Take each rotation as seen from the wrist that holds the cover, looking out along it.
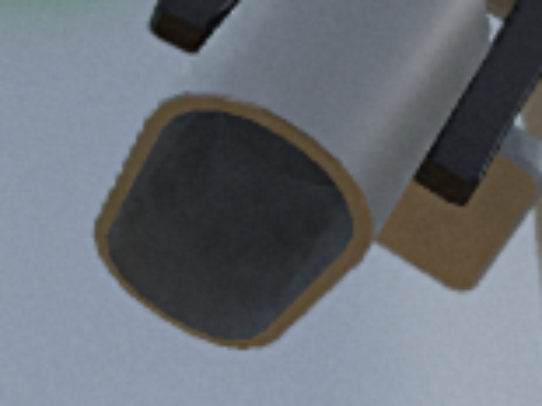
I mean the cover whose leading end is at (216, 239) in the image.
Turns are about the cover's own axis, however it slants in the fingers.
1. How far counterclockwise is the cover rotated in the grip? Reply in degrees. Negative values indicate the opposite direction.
8
